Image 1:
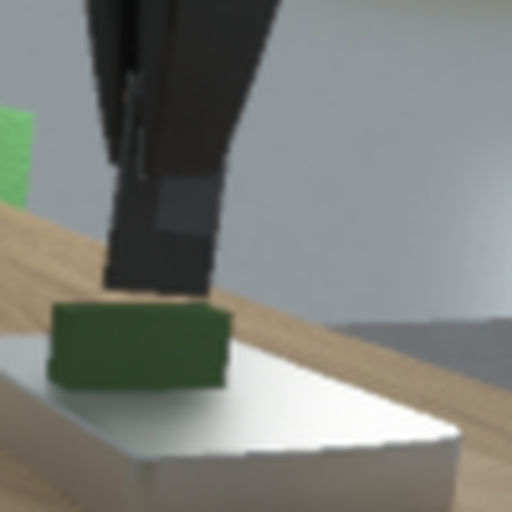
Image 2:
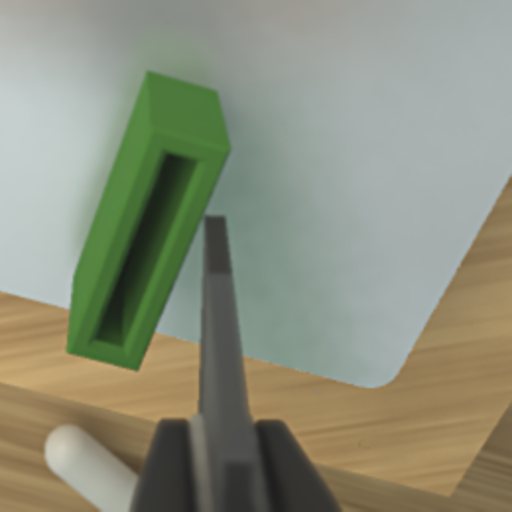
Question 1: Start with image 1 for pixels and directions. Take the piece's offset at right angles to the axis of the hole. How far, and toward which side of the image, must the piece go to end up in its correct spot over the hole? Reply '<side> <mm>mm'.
left 1.8mm

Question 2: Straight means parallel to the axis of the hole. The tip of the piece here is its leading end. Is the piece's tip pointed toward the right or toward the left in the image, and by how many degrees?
Toward the left, 2°

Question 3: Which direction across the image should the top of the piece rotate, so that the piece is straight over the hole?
Left

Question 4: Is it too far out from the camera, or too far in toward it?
Too far in toward the camera, 8.2 mm.

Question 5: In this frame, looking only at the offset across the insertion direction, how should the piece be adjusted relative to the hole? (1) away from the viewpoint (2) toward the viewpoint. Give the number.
1

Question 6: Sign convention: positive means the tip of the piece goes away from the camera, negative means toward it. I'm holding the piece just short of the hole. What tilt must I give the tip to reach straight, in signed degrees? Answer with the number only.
7
